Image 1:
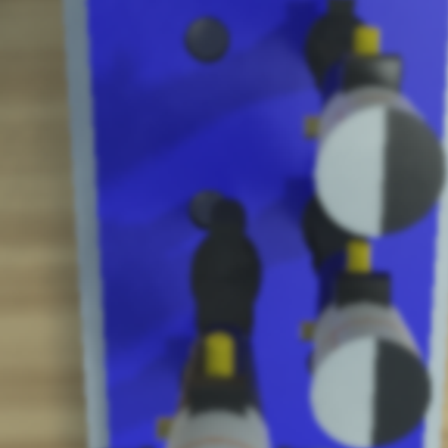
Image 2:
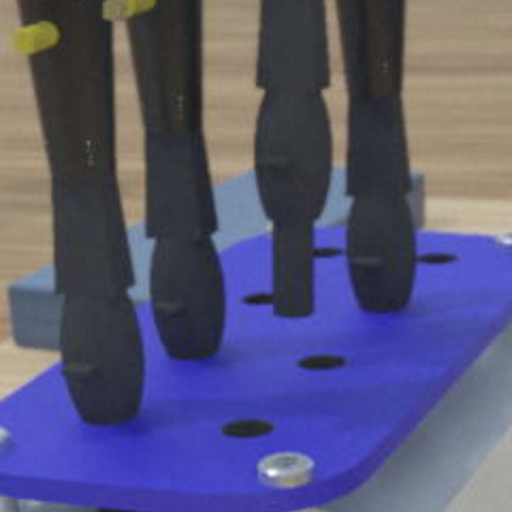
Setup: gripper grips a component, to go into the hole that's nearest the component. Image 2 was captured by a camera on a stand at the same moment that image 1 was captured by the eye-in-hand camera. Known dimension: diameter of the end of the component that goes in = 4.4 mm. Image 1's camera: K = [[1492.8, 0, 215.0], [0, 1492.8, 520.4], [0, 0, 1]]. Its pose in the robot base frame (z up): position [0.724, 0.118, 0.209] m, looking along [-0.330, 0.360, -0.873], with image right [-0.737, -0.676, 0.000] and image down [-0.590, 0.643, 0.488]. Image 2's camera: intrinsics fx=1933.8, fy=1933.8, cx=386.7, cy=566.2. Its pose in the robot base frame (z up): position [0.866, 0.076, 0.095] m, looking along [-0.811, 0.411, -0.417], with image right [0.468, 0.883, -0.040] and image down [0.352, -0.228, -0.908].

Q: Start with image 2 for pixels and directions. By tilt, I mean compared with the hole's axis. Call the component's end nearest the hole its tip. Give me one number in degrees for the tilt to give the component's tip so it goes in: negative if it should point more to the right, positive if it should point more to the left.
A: -3°

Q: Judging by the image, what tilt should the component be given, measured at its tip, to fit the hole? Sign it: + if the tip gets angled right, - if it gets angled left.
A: 3°

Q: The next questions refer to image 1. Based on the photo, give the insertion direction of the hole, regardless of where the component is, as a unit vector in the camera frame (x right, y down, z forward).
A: [0.00, -0.49, 0.87]

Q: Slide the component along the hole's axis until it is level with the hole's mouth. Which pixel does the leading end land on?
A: [228, 199]

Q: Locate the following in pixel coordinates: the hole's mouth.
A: [209, 210]

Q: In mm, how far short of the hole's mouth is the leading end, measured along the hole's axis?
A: 5.6 mm

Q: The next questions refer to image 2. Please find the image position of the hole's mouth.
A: [321, 362]

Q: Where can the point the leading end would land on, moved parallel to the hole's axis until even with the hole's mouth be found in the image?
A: [296, 364]

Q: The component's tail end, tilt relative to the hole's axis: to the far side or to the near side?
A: far side

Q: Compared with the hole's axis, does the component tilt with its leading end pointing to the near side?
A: yes

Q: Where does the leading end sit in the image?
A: [293, 314]

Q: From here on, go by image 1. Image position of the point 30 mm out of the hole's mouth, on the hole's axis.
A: [208, 297]

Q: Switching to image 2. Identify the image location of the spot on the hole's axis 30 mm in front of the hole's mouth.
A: [305, 78]

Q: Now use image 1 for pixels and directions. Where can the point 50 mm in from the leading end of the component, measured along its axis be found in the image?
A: [219, 430]

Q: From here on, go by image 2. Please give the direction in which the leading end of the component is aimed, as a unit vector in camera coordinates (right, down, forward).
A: [-0.02, 0.94, 0.34]

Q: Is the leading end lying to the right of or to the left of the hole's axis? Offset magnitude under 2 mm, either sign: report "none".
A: left

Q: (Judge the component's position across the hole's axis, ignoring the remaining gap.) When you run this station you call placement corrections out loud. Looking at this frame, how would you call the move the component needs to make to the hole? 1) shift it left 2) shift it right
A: 2

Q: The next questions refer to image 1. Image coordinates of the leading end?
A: [228, 213]
